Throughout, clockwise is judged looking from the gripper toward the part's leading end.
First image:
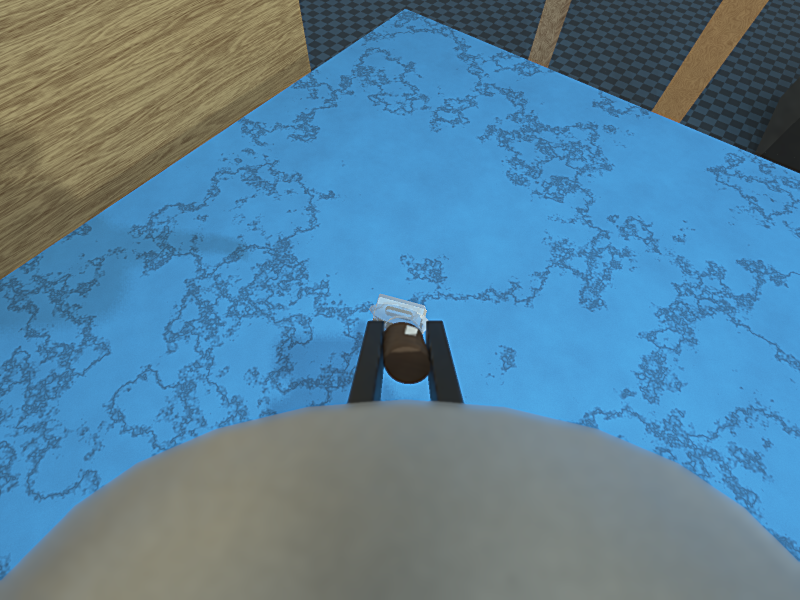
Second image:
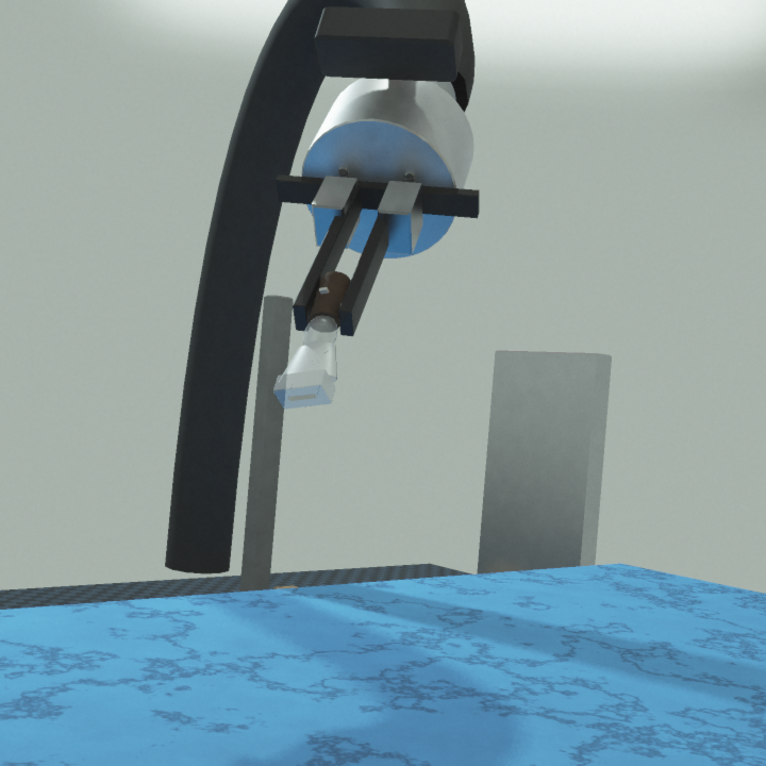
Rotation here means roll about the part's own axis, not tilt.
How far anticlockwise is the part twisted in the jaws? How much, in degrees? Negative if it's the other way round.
-16

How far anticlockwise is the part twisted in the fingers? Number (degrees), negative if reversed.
-16

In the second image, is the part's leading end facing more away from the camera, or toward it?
toward
